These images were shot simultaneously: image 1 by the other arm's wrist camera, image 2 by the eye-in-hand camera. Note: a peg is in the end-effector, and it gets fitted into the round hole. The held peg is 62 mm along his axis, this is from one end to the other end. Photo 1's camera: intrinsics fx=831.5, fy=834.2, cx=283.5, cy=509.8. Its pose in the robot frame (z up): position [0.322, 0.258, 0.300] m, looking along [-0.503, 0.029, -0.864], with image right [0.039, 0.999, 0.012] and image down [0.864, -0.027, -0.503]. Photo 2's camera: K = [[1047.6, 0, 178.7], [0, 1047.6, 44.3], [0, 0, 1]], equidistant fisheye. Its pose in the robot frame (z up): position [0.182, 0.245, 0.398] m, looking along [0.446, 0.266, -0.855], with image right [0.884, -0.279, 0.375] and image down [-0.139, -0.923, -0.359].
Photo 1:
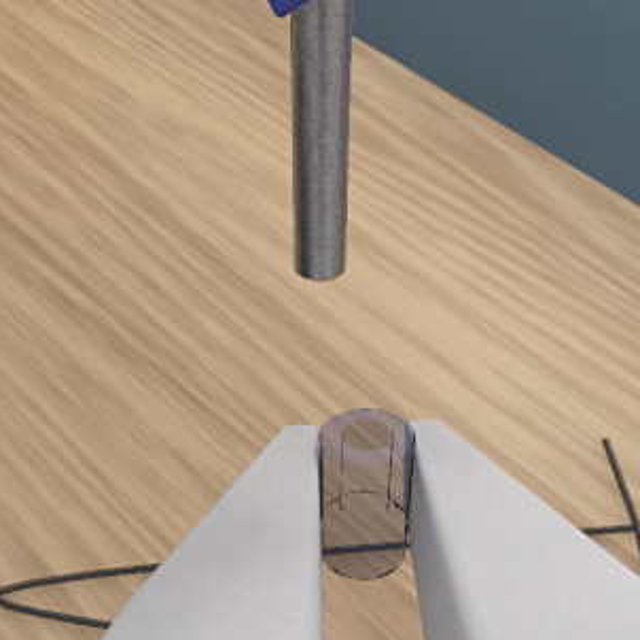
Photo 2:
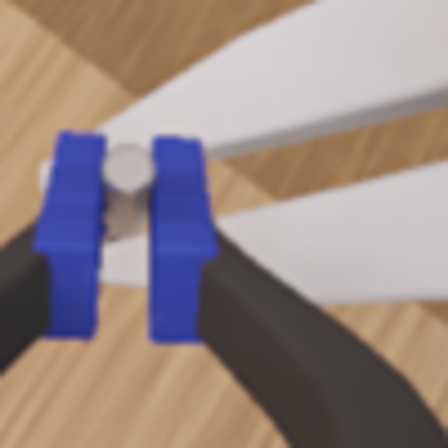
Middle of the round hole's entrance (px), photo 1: [367, 434]
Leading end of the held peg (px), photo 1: [319, 272]
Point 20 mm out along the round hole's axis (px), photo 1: [373, 302]
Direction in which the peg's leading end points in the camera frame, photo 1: [0.02, 0.77, 0.64]
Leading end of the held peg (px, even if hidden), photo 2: [126, 223]
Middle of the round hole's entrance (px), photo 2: [98, 207]
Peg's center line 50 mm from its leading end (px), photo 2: [127, 182]
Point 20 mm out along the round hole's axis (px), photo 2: [99, 194]
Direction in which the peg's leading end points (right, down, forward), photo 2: [-0.05, 0.27, 0.96]
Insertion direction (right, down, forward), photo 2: [-0.08, 0.27, 0.96]
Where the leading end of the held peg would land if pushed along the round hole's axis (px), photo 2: [121, 237]
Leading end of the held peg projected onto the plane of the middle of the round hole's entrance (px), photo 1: [320, 449]
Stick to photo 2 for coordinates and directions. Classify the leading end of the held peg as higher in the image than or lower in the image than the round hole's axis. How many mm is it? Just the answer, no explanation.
Lower, 5.7 mm
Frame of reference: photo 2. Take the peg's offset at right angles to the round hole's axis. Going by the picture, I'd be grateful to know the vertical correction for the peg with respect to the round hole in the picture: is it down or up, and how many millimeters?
Up, 5.7 mm
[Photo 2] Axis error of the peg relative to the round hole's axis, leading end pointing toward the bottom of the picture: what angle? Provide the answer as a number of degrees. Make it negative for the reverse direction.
0
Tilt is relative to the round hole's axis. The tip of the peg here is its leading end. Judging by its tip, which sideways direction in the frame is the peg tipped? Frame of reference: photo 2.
Right
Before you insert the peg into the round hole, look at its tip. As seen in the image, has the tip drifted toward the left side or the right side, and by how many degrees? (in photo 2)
The right side, 2 degrees
